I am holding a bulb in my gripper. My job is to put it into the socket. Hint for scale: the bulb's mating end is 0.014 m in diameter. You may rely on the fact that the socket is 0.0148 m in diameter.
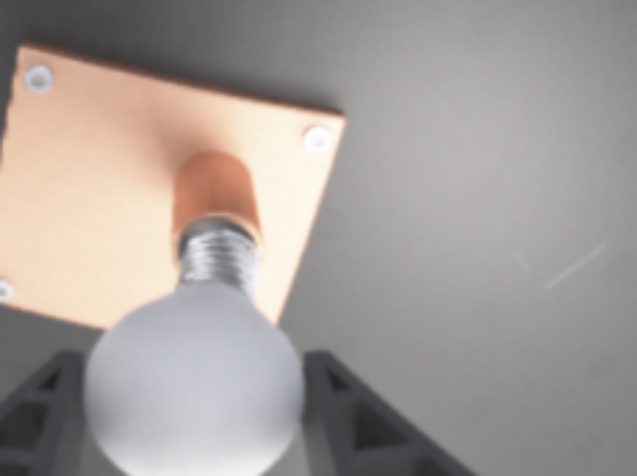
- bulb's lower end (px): [223, 256]
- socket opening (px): [217, 252]
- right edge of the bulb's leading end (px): [260, 257]
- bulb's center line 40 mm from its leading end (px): [184, 433]
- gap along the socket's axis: 2.8 mm
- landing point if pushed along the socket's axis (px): [222, 248]
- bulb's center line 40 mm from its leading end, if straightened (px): [234, 409]
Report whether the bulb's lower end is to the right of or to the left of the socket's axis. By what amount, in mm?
right, 1.0 mm
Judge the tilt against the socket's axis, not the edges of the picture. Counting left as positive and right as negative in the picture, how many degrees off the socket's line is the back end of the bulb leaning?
10°
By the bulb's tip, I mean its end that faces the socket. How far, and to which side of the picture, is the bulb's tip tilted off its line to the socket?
10° to the right
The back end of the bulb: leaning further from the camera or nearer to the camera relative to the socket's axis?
further
